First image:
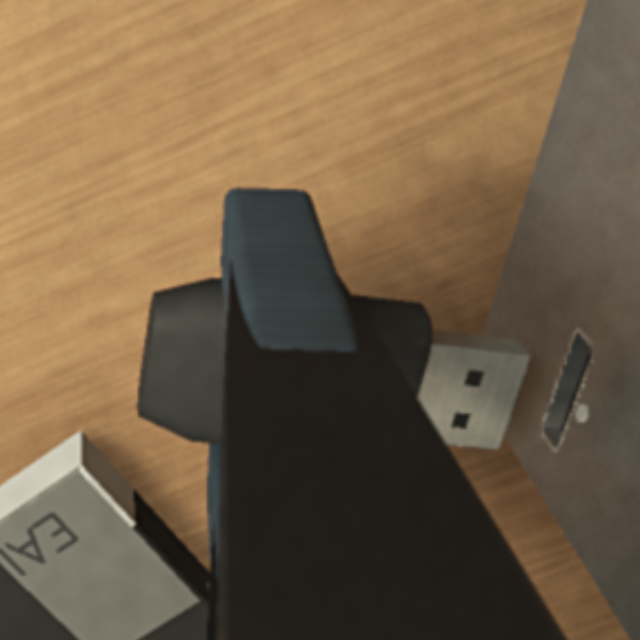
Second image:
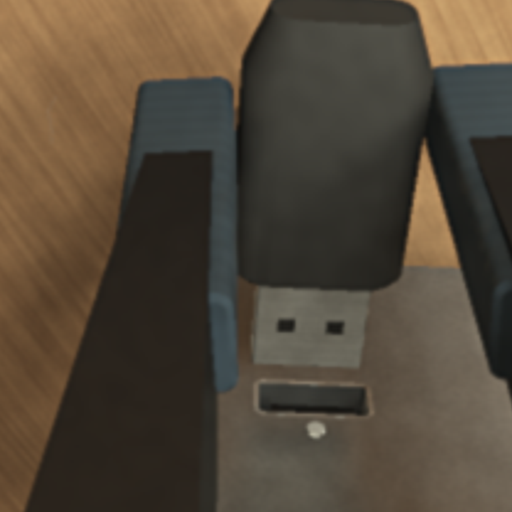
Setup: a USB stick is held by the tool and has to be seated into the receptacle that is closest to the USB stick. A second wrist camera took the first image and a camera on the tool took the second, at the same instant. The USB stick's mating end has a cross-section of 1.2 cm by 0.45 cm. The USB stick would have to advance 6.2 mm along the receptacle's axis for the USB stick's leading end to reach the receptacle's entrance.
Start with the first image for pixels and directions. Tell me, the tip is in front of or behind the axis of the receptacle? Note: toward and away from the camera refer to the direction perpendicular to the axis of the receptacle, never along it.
Behind
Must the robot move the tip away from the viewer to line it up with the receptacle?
No
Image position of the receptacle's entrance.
(566, 391)
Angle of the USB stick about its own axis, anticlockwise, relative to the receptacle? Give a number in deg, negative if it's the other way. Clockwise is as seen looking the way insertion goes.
0
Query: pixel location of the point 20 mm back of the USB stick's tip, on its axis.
(338, 376)
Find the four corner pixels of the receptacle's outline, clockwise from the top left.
(577, 330), (593, 350), (556, 450), (541, 429)
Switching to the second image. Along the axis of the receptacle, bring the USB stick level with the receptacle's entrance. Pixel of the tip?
(299, 396)
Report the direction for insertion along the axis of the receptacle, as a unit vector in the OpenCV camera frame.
[-0.07, 0.81, 0.58]
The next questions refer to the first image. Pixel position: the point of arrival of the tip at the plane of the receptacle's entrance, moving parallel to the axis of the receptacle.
(561, 401)
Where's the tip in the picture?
(509, 395)
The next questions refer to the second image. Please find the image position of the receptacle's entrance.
(313, 399)
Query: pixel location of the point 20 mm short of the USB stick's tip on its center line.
(322, 203)
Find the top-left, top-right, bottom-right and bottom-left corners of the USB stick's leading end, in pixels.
(251, 339), (356, 344), (359, 369), (251, 365)
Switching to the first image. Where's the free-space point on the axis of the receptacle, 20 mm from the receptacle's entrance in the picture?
(396, 371)
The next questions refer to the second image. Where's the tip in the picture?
(304, 354)
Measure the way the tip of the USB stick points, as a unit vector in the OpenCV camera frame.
[-0.07, 0.81, 0.58]
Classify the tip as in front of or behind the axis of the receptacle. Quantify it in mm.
0.1 mm behind
